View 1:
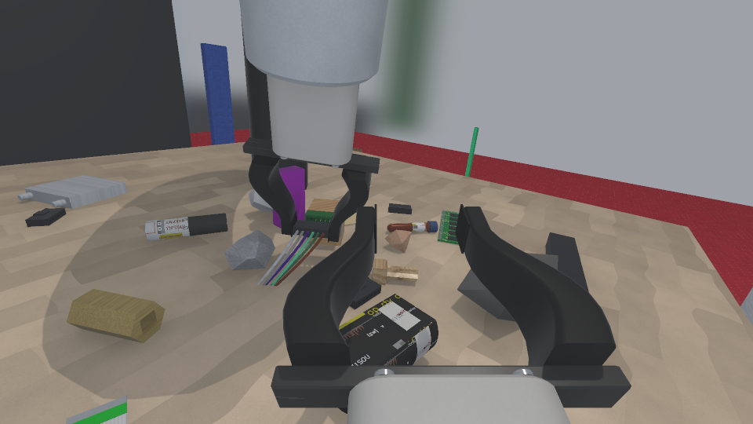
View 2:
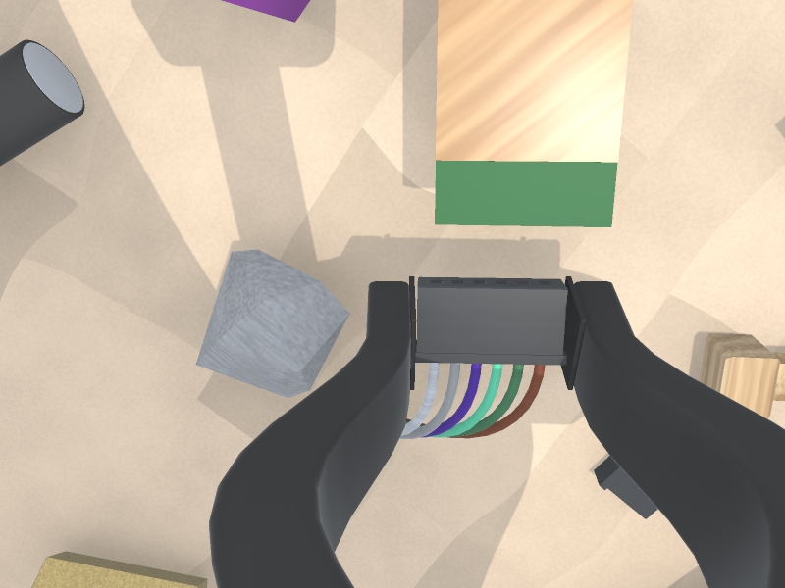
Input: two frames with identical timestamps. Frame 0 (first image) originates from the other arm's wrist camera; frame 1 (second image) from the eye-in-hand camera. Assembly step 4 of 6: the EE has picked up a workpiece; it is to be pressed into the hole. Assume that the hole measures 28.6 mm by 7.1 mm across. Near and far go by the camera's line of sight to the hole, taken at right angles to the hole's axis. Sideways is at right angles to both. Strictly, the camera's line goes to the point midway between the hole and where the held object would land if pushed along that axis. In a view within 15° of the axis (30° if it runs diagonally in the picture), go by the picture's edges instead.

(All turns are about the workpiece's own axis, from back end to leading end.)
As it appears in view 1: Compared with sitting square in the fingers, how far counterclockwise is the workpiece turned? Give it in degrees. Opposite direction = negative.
3
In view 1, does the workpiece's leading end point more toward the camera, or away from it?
away
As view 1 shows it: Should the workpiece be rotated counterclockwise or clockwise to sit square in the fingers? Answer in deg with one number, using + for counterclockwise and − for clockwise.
-3
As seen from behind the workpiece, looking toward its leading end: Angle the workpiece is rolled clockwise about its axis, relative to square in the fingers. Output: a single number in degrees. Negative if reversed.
-3
